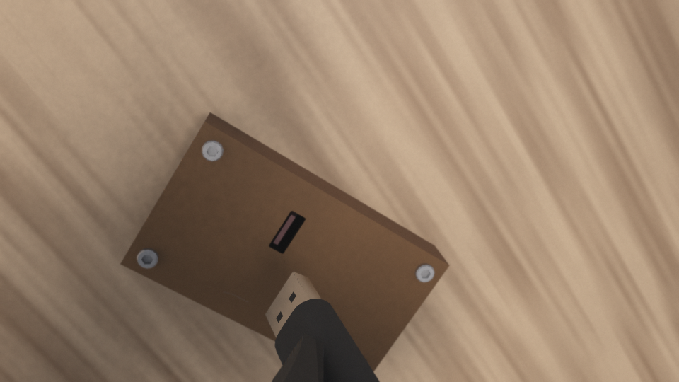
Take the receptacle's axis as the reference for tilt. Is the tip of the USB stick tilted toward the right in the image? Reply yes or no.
no

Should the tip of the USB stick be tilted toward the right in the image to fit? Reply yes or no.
yes

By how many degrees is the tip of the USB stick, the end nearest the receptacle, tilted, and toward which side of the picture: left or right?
14° to the left

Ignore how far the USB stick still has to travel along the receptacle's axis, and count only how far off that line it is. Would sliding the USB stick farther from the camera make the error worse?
Yes

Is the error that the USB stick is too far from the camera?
Yes

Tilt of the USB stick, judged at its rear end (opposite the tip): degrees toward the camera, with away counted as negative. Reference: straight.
-10°

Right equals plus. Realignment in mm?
1.6 mm

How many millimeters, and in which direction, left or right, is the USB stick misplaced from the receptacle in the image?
1.6 mm, left

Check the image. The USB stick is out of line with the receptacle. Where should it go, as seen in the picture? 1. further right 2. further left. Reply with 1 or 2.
1
